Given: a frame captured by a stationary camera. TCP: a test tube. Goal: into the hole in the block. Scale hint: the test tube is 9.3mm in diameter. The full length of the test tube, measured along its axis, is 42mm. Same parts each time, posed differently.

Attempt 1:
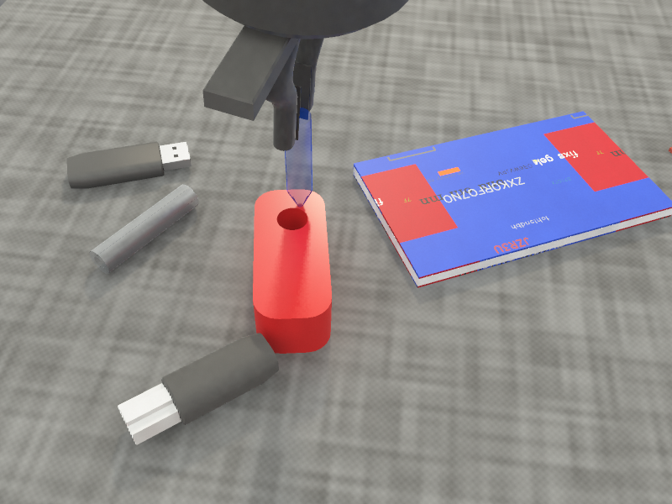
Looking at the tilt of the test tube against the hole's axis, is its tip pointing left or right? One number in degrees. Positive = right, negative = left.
1

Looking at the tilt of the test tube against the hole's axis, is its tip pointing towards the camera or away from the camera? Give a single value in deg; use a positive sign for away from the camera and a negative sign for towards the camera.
3

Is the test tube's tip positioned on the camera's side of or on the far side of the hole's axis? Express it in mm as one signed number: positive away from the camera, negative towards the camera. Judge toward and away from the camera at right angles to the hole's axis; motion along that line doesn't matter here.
7.1

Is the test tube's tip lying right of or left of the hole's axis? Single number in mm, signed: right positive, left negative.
3.0

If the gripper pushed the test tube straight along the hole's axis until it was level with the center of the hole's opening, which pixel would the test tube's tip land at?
[300, 205]

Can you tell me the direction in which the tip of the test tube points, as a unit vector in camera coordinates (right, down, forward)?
[-0.02, 0.63, 0.78]

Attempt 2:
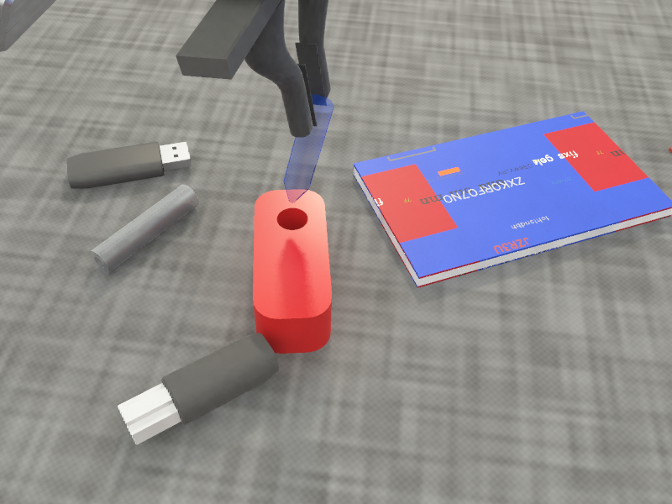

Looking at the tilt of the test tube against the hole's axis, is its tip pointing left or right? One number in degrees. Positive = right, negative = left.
-13

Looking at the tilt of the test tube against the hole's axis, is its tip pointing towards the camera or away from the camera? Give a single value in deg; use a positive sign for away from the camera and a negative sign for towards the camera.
-1

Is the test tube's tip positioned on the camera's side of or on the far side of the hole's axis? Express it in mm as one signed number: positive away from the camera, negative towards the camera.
0.2

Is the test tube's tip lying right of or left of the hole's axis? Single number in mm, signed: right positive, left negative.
0.0

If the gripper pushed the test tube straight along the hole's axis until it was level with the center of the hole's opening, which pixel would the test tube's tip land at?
[292, 218]

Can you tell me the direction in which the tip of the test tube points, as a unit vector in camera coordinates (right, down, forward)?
[-0.25, 0.67, 0.70]

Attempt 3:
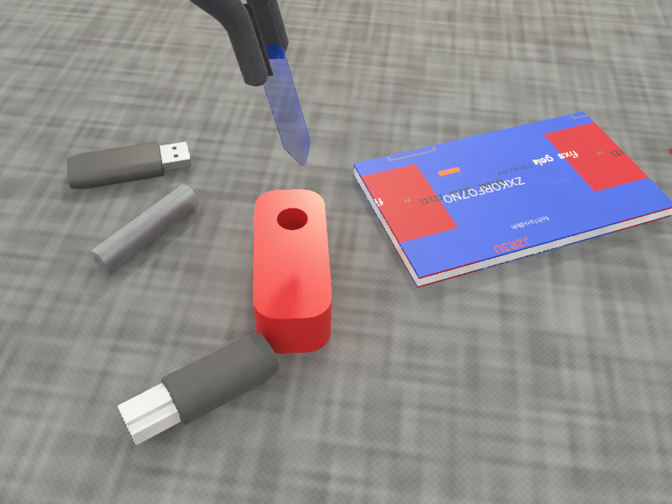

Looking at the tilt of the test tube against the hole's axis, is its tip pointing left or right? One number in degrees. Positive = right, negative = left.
13

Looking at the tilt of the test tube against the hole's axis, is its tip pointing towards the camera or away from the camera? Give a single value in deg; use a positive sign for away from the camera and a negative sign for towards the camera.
-5

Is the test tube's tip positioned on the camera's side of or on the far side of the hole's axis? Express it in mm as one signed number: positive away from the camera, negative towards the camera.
2.8

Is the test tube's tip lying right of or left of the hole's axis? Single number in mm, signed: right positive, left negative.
4.2

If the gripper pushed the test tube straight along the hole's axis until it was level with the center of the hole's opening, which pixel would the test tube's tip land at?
[303, 213]

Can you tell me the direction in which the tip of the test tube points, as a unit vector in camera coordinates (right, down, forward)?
[0.21, 0.71, 0.67]

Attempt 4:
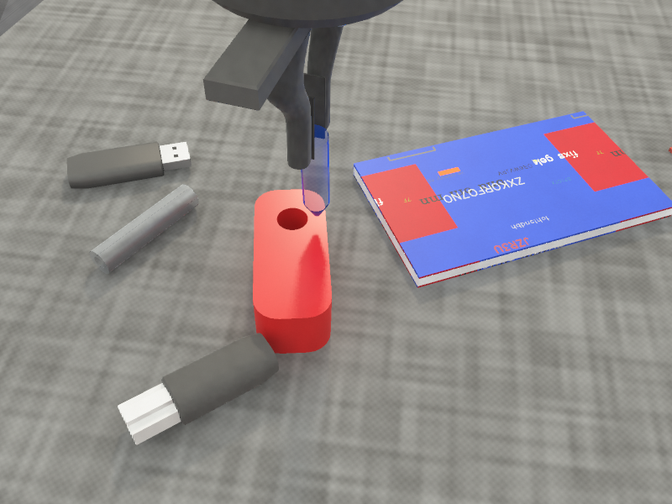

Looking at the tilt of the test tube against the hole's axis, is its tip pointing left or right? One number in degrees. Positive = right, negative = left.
2

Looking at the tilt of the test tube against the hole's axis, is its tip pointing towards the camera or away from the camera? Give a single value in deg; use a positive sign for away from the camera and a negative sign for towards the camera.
11

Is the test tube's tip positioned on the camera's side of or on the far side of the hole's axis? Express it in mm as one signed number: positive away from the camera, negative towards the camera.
-2.6

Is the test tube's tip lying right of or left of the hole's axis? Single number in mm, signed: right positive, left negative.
8.9

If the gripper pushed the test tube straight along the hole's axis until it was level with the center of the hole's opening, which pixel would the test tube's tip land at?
[317, 223]

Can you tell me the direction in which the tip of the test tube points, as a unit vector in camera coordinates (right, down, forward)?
[0.00, 0.51, 0.86]

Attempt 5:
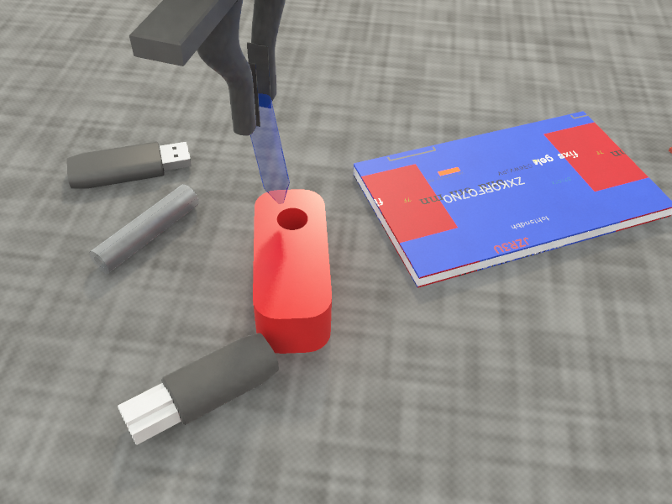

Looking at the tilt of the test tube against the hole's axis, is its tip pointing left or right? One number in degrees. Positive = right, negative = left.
8

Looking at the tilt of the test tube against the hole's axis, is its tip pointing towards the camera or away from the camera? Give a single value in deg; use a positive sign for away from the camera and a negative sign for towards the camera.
-4

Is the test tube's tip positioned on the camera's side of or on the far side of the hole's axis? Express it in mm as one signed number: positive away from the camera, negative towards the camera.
1.6

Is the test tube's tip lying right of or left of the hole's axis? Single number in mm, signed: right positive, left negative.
-4.0

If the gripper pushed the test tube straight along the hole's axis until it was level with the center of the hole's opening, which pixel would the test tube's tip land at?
[281, 216]

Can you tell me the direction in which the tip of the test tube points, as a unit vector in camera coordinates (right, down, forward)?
[0.12, 0.70, 0.71]

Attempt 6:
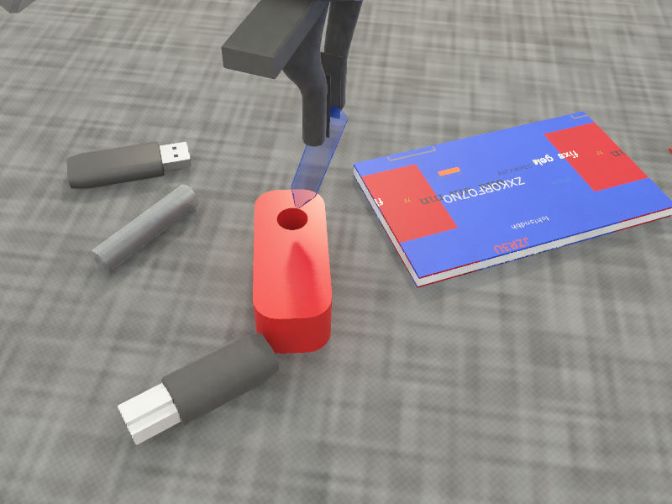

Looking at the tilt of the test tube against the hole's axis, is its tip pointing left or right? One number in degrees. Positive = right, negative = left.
-16

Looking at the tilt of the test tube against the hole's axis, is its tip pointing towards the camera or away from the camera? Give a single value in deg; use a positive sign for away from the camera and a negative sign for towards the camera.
2

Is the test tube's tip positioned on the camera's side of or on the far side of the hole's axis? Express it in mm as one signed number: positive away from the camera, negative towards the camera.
-2.0

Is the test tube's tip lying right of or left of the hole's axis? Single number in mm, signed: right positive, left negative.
2.0

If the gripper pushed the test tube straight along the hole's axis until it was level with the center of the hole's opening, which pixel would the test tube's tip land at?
[298, 222]

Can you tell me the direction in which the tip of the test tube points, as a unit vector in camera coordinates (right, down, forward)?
[-0.30, 0.62, 0.73]

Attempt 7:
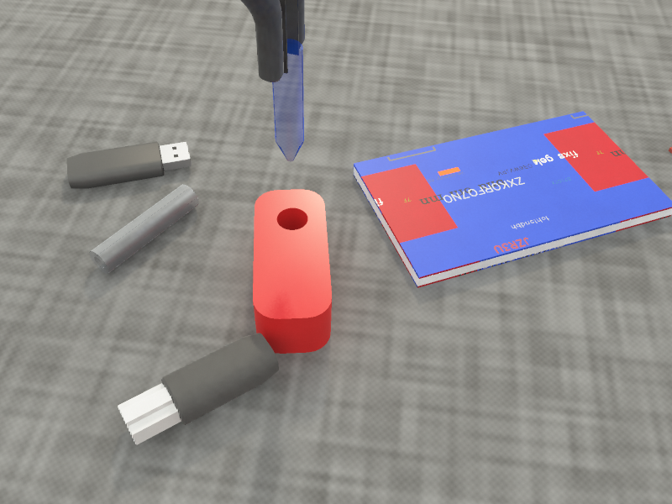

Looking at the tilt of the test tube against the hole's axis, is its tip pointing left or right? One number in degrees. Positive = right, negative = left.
0

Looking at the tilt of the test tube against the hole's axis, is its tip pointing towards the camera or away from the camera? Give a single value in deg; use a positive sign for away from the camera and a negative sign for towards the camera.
0

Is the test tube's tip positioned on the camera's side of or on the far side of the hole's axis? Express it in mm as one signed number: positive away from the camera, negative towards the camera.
0.0

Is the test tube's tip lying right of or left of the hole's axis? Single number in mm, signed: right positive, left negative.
0.0

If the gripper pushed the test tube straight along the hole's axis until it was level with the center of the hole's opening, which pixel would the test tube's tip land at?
[292, 218]

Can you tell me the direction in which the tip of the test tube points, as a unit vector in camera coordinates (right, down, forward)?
[-0.02, 0.66, 0.75]

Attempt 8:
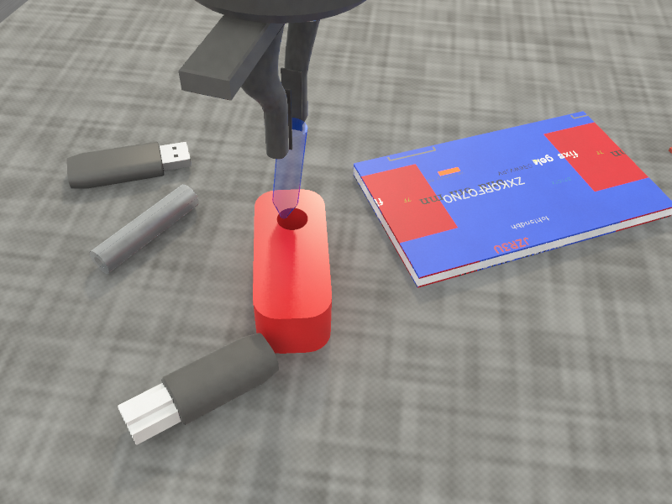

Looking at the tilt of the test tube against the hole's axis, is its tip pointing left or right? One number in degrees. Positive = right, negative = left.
-6

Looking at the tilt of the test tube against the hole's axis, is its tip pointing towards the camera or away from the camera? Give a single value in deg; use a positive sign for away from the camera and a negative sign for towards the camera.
2

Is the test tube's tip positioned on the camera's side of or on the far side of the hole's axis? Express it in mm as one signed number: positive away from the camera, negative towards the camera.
1.2

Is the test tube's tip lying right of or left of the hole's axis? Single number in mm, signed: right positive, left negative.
-3.1

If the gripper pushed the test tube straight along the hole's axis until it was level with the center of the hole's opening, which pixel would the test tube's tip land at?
[283, 216]

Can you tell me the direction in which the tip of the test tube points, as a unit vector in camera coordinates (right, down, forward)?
[-0.13, 0.64, 0.76]
